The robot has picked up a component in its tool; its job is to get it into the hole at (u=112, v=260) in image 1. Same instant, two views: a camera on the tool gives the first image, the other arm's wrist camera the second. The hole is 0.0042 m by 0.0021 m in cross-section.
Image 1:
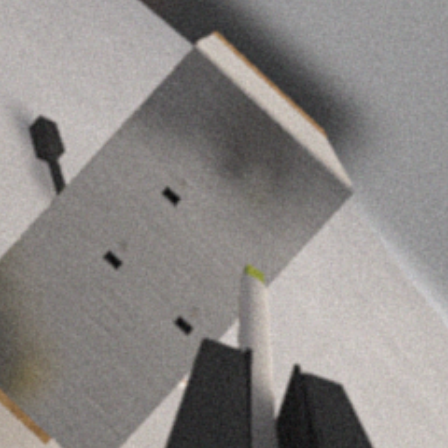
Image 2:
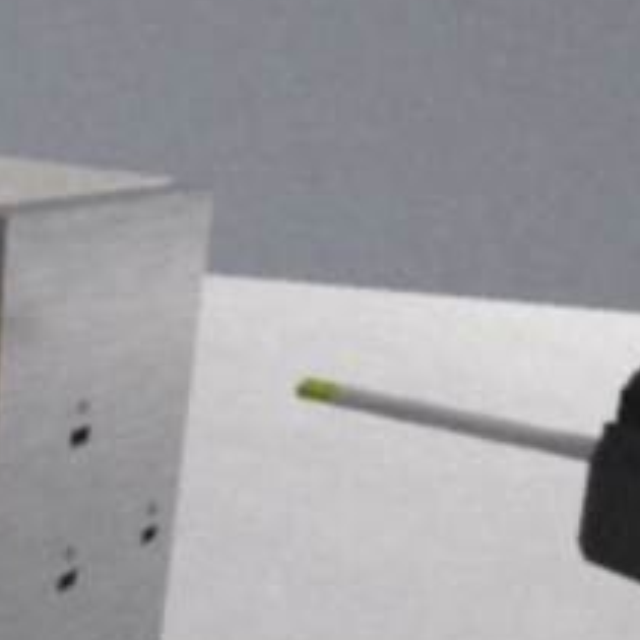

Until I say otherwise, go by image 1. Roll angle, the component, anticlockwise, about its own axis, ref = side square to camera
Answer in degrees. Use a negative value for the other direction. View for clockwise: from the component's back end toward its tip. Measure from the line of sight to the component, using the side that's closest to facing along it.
-35

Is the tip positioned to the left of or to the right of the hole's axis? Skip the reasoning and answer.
Right

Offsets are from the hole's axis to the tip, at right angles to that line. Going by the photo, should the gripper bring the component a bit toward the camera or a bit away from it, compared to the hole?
A bit away from the camera, 16 mm.
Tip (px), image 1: (253, 271)
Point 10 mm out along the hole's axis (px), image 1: (100, 280)
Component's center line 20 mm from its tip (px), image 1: (254, 331)
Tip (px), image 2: (300, 386)
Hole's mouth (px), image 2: (67, 581)
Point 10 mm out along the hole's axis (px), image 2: (133, 603)
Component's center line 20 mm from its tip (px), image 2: (460, 421)
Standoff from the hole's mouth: 20 mm
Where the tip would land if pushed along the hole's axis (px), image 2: (159, 356)
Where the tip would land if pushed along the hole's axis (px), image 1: (254, 231)

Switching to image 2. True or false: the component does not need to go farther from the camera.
True

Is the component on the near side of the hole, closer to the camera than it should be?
No
